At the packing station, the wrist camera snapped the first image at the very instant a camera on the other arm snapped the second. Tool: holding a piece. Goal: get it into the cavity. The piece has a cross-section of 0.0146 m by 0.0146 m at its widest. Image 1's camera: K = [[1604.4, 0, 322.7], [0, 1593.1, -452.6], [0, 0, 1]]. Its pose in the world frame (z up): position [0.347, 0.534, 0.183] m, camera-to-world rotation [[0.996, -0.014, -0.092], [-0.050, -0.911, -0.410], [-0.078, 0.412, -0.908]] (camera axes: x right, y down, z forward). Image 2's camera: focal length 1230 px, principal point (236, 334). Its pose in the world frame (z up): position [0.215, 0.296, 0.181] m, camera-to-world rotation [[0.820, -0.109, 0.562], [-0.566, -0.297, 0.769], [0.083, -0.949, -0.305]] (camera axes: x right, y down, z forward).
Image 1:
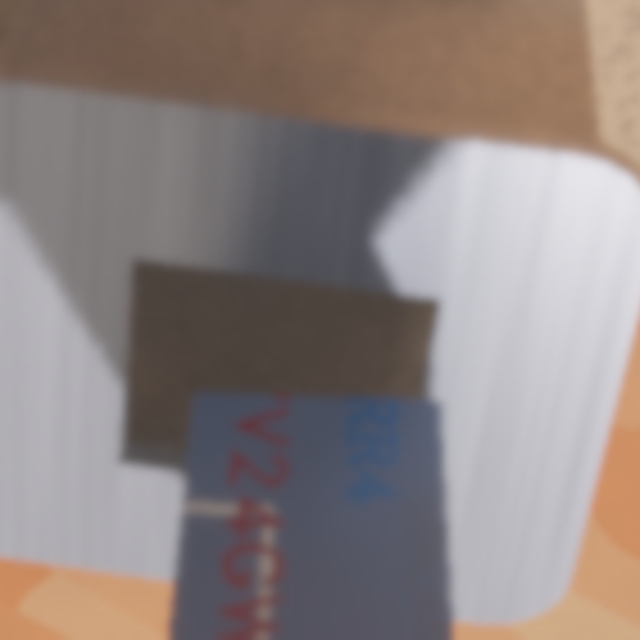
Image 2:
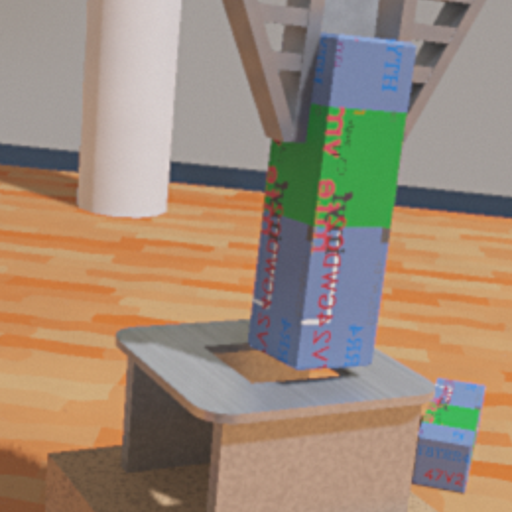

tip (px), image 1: (315, 475)
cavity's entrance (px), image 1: (273, 385)
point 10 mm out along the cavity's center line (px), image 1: (254, 544)
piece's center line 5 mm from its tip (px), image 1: (313, 553)
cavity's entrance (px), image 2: (276, 360)
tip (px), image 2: (308, 356)
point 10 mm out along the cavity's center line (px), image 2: (281, 302)
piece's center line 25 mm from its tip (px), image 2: (328, 204)
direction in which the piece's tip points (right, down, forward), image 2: [-0.11, 0.96, 0.24]
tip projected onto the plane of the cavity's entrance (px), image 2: (307, 368)
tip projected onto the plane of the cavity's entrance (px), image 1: (318, 444)
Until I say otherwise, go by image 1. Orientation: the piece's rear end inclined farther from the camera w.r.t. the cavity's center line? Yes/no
no
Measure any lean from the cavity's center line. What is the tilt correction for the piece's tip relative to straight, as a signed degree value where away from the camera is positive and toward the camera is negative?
-3°
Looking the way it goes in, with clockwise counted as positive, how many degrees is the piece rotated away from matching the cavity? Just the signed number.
-4
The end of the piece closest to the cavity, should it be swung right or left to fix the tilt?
It should be swung right.
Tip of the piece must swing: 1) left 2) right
2
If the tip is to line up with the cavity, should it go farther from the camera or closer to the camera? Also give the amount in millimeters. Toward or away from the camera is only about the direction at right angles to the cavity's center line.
4.9 mm closer
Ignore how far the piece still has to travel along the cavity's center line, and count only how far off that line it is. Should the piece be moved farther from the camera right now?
No
